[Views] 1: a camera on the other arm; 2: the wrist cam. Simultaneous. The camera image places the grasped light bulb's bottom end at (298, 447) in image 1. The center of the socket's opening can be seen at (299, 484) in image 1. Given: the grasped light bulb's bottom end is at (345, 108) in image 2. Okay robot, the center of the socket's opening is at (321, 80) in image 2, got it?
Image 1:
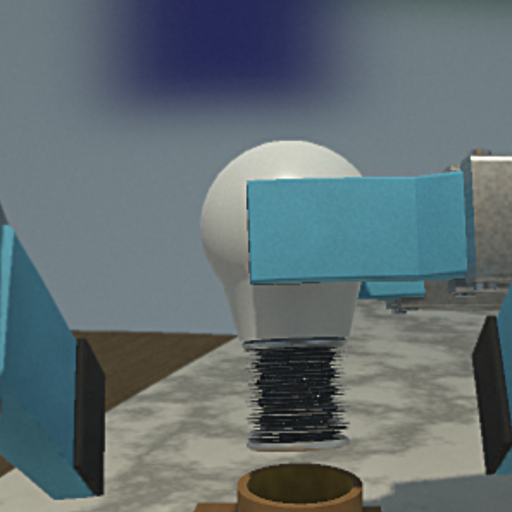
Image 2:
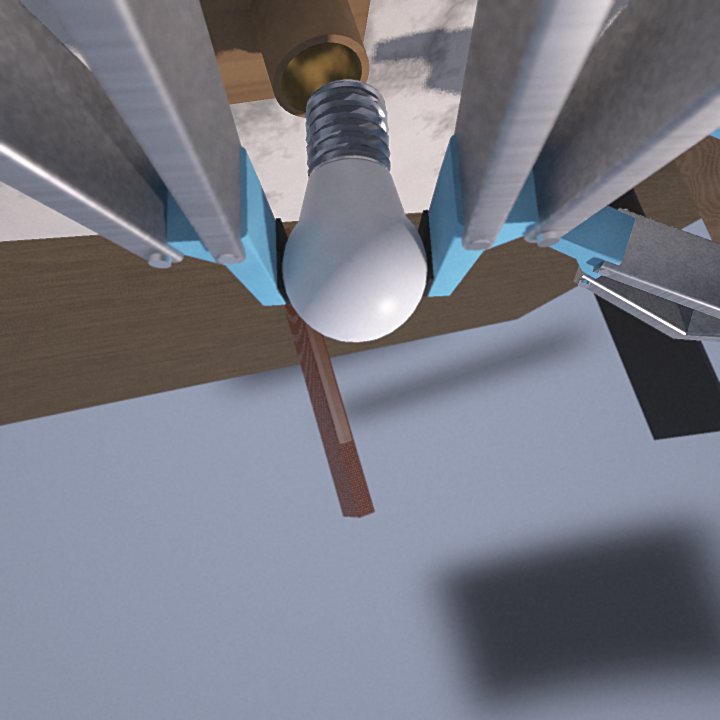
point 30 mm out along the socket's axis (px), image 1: (299, 367)
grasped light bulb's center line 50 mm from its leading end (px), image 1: (290, 240)
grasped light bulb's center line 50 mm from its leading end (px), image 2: (354, 259)
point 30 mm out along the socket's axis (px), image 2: (348, 162)
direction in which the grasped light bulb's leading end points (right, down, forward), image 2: [-0.05, -0.99, 0.16]
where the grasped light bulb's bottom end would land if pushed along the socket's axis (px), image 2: (335, 78)
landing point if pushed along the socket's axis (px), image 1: (298, 490)
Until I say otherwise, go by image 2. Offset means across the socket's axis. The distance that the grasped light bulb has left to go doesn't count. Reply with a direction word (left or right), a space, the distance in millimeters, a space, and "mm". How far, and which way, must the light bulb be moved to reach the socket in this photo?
left 4.4 mm
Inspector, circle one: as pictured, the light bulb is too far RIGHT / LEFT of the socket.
Right
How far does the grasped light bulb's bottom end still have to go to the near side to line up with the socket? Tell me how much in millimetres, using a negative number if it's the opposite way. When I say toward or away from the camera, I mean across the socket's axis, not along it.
1.5
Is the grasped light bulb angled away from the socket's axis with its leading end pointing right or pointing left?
right
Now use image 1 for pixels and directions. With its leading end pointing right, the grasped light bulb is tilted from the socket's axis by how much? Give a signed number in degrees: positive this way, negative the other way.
2
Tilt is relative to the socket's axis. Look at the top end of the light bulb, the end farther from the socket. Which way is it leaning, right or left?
Left
